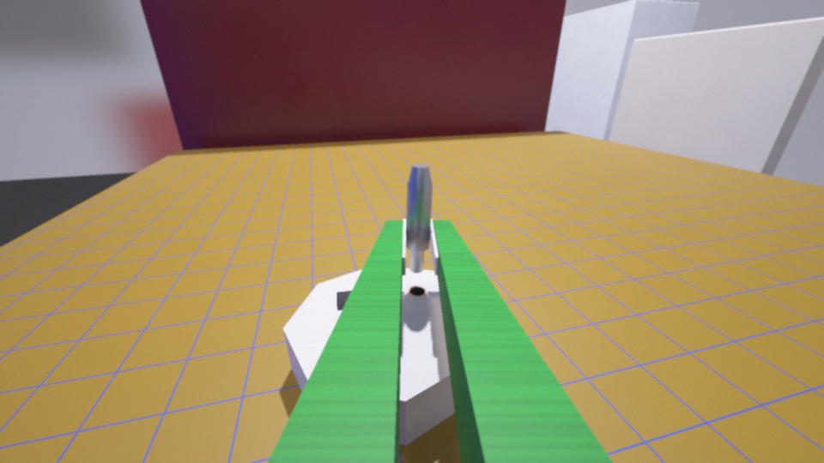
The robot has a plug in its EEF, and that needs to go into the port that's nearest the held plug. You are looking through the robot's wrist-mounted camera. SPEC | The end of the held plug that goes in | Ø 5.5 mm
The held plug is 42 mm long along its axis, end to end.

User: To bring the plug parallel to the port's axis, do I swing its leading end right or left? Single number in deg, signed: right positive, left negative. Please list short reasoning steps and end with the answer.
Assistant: Leading end at (416, 271)
30 mm back along its center line: (419, 198)
If it were straight, that would be at (417, 199)
The difference has a component of 2.3 px right
At about 2.78 px/mm, that's 2.3 / 2.78 = 0.8 mm
Its tail end leans asin(0.8 / 30) = 2° that way, so its leading end points left
Answer: 2
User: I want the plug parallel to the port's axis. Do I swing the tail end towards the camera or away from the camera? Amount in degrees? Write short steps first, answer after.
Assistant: Leading end at (416, 271)
30 mm back along its center line: (419, 198)
If it were straight, that would be at (417, 199)
The difference has a component of 1.0 px away from the camera
At about 0.93 px/mm, that's 1.0 / 0.93 = 1.1 mm
Its tail end leans asin(1.1 / 30) = 2° that way, so its leading end points towards the camera
Answer: 2° towards
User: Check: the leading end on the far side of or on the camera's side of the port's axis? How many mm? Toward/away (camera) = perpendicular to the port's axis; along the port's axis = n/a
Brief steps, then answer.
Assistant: Leading end at (416, 271), port at (417, 291)
Gap along the axis ≈ 6.3 mm
Pushed straight in, it lands at (416, 284)
Its miss has a component of 6.9 px away from the camera
Scale that way ≈ 1.45 px/mm
Offset = 6.9 / 1.45 = 4.8 mm
Answer: 4.8 mm to the far side
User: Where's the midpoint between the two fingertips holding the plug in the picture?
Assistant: (417, 226)
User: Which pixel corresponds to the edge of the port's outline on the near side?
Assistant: (417, 296)
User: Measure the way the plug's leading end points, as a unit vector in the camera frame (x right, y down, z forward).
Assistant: [-0.02, 0.92, 0.39]
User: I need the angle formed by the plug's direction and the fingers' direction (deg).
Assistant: 92
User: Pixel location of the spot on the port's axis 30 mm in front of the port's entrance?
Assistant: (418, 221)
